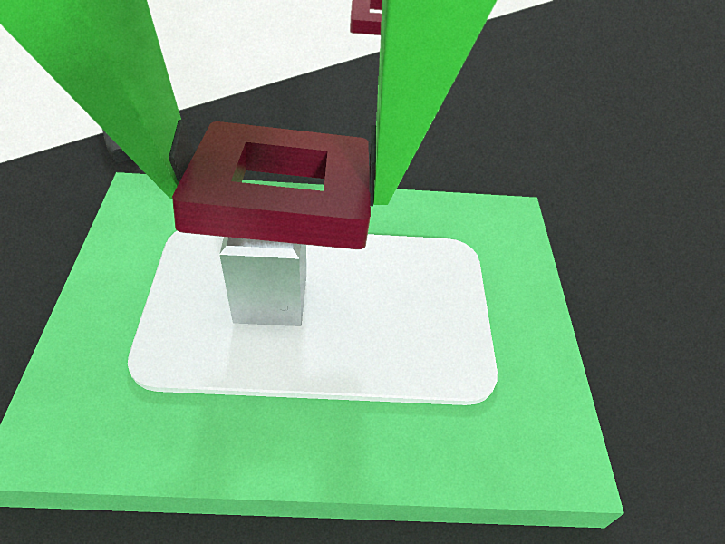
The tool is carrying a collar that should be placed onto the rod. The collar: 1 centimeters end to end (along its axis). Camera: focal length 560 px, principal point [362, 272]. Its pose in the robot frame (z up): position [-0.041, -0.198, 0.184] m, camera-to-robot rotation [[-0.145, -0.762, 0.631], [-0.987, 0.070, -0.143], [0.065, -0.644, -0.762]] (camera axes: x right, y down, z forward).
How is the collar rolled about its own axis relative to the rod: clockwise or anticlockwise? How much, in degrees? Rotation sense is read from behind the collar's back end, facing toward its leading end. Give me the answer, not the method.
0°
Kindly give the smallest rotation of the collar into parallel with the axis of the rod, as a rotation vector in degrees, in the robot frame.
[-5, -12, 0]
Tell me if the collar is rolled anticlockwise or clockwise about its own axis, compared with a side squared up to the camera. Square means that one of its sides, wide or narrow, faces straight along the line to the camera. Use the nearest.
Clockwise
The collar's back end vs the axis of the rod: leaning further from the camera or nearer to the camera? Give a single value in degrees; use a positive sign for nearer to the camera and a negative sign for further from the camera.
-12
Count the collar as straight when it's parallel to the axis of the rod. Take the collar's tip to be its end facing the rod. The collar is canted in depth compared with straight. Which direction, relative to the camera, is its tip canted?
Toward the camera
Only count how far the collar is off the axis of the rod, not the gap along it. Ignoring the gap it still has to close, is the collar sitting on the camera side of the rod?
Yes
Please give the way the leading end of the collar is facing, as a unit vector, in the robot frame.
[-0.20, 0.09, -0.97]
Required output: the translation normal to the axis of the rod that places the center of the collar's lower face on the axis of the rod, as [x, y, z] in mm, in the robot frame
[1.1, 5.9, 0.0]
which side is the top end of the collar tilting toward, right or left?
right
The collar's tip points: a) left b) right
a
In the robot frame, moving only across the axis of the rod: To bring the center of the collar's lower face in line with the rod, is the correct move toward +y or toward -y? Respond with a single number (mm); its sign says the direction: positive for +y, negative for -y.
5.9
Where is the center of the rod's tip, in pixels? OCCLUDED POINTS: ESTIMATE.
[264, 223]
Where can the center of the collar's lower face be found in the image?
[281, 194]
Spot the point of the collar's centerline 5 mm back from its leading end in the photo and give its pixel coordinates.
[281, 179]
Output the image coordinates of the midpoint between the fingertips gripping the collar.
[282, 185]
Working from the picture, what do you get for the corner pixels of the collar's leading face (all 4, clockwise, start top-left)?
[213, 148], [364, 164], [366, 251], [173, 232]
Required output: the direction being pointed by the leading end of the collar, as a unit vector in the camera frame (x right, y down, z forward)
[-0.12, 0.79, 0.60]
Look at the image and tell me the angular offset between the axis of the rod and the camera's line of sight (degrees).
45°
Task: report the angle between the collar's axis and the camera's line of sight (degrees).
60°
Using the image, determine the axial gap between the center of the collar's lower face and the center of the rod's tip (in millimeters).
12.9 mm
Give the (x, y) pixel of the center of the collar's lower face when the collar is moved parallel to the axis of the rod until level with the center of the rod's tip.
[283, 225]
